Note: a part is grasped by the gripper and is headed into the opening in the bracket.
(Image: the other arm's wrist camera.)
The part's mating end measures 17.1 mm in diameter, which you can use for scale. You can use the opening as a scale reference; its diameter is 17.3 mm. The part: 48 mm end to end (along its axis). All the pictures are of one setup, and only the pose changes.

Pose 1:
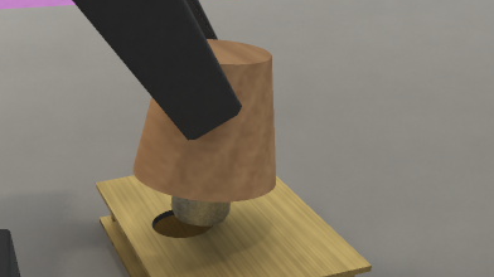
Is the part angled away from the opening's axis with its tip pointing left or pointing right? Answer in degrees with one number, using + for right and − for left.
-8
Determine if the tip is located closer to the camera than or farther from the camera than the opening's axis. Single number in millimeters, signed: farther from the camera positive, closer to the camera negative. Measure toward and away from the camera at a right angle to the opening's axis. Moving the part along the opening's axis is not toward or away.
-0.2
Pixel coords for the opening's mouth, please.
(182, 222)
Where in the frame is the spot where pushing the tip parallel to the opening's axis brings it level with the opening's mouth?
(199, 222)

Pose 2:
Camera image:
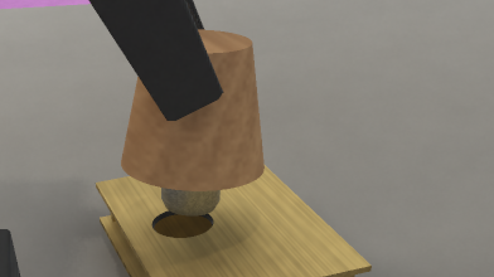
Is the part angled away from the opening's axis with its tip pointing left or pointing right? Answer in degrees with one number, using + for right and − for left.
-5
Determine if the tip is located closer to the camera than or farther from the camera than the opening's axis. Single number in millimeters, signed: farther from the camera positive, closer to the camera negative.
+1.9
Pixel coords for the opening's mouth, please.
(182, 222)
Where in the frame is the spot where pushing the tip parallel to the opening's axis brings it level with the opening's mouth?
(190, 219)

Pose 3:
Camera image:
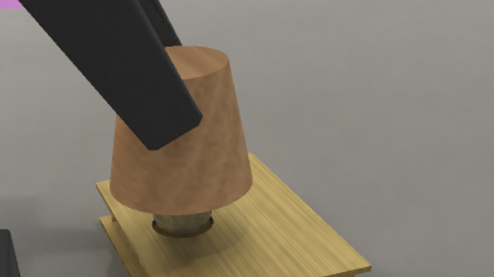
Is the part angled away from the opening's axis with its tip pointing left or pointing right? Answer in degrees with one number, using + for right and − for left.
0
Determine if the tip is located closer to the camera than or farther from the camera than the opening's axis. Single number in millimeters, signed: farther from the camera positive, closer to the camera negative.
0.0
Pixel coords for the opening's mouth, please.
(182, 222)
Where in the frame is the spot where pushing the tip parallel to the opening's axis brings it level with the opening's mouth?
(182, 222)
